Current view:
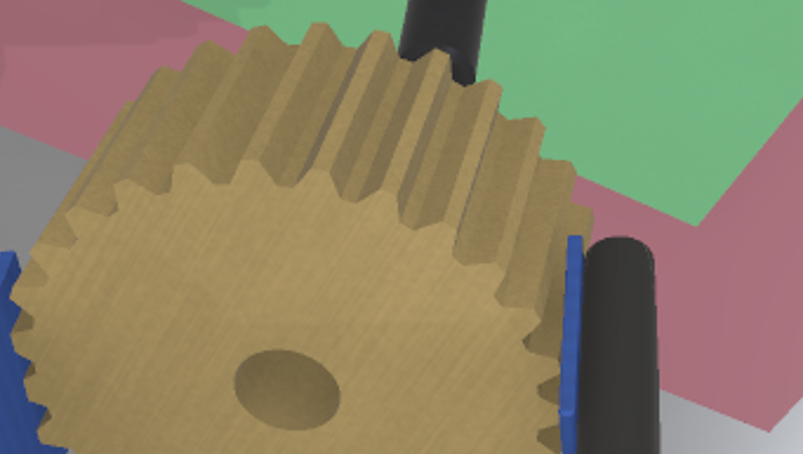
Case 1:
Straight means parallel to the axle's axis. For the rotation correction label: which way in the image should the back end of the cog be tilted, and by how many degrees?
Right, 6°
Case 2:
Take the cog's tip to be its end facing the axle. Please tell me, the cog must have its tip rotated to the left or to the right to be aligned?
To the left.
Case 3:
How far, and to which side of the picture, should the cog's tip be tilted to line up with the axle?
6° to the left
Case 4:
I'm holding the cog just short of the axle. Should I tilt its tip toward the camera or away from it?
Toward the camera.
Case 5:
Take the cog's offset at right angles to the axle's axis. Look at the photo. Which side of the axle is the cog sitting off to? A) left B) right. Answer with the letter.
A
